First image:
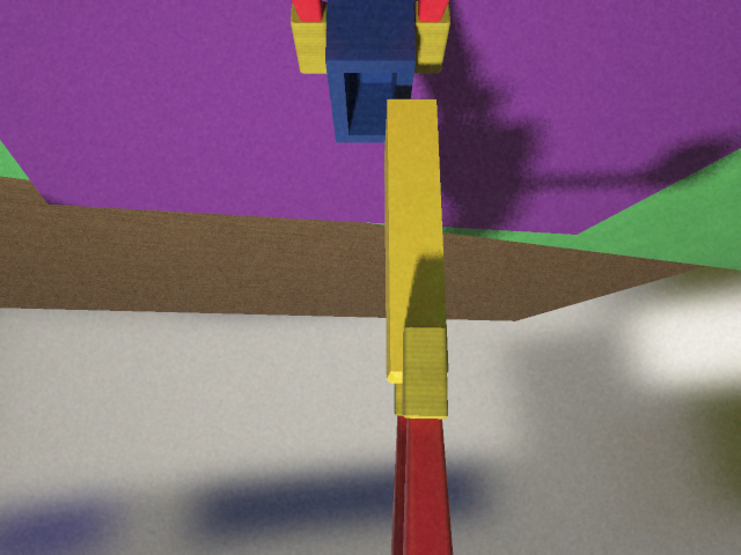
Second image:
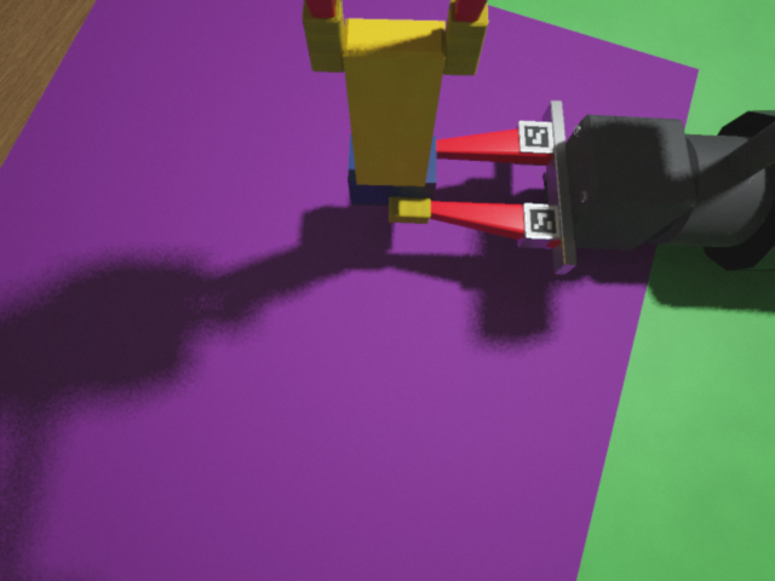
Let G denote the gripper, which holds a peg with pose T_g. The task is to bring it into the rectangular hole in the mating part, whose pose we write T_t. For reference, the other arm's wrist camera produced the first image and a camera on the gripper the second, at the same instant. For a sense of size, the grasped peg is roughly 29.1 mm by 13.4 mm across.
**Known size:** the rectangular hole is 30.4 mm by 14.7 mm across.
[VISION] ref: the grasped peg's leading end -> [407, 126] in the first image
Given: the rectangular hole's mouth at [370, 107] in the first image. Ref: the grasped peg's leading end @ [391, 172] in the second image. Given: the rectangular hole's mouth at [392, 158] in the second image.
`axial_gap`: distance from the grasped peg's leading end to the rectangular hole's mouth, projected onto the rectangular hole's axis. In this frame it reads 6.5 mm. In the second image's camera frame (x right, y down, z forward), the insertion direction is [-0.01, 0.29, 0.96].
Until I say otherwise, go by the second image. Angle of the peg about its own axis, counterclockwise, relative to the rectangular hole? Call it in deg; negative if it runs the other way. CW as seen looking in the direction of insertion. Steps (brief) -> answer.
Across its leading end, its midline runs from [360, 172] to [422, 173]
Matched to the rectangular hole, that would run from [360, 172] to [422, 173]
So it's rolled about 0°
Final answer: 0
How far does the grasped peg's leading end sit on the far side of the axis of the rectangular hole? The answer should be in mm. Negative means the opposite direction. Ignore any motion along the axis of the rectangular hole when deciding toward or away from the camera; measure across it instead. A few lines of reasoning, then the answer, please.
The second image: leading end at [391, 172], rectangular hole at [392, 158]
The first image: leading end at [407, 126], rectangular hole at [370, 107]
Let g be the gap along the axis, d the offset away from the second image's camera, and s the offset to the right in the second image
s ≈ -0.5 mm
In the second image it looks -6.2 mm out along the axis: 0.53 g + 0.85 d = -6.2
In the first image it looks 5.6 mm out along the axis: 0.81 g - 0.59 s = 5.6
Solving: g = 6.5 mm, d = -11.4 mm
Final answer: -11.4
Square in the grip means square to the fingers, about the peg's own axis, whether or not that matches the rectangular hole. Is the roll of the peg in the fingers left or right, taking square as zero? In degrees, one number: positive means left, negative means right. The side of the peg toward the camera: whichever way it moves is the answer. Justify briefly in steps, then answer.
Across its leading end, its midline runs from [360, 172] to [422, 173]
Square in the fingers, that would run from [360, 172] to [422, 173]
So it's rolled about 0°
Final answer: 0
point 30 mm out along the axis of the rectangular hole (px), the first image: [370, 196]
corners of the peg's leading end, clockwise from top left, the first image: [391, 98], [431, 98], [421, 150], [388, 150]
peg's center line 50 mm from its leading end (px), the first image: [411, 285]
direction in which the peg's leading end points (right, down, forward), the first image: [0.00, -0.96, 0.27]
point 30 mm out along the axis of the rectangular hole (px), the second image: [393, 116]
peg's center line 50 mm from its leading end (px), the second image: [393, 95]
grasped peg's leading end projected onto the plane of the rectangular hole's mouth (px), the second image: [391, 180]
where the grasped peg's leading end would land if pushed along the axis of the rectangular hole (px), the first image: [407, 108]
